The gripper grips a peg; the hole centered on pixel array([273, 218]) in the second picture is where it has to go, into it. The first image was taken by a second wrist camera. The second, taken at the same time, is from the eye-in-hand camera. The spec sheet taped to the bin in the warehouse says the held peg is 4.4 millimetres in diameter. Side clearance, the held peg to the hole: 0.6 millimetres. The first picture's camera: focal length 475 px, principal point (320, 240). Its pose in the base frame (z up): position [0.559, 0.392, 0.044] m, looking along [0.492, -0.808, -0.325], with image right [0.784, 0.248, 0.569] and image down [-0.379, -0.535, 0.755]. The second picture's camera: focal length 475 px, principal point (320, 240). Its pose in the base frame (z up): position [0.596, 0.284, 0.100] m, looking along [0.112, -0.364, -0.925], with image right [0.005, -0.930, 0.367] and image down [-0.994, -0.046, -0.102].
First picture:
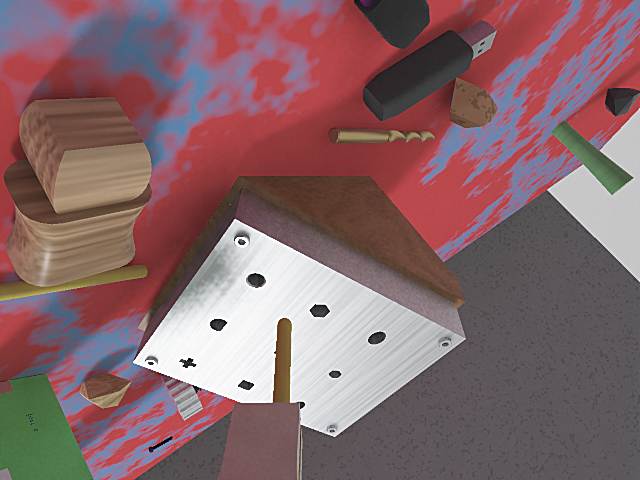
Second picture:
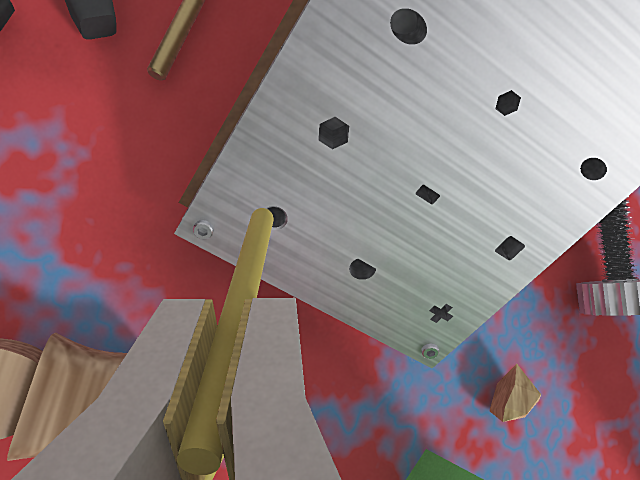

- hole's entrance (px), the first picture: (256, 280)
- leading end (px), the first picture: (284, 319)
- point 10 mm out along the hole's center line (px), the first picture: (252, 302)
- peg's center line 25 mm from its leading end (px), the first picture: (281, 391)
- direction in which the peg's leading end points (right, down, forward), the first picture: [-0.02, -0.62, 0.78]
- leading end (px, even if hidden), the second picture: (263, 214)
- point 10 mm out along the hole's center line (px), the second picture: (269, 240)
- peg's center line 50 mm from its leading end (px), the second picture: (207, 427)
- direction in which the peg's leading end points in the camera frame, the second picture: [0.02, -0.51, 0.86]
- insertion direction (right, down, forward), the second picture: [0.02, -0.53, 0.85]
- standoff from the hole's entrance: 16.8 mm
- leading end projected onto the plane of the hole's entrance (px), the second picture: (272, 178)
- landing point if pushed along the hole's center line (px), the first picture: (287, 281)
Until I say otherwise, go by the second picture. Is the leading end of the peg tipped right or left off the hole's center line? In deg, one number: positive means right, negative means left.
0.3
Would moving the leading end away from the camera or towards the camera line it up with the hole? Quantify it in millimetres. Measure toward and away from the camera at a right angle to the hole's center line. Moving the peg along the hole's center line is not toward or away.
away, 10.2 mm
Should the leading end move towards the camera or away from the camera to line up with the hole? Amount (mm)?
away, 10.2 mm
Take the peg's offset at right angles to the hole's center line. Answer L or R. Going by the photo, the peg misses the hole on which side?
L
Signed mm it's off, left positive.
2.4 mm
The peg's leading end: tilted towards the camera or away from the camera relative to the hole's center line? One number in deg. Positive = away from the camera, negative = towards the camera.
1.4
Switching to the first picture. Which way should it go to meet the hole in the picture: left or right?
Left
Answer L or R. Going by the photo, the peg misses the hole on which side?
R
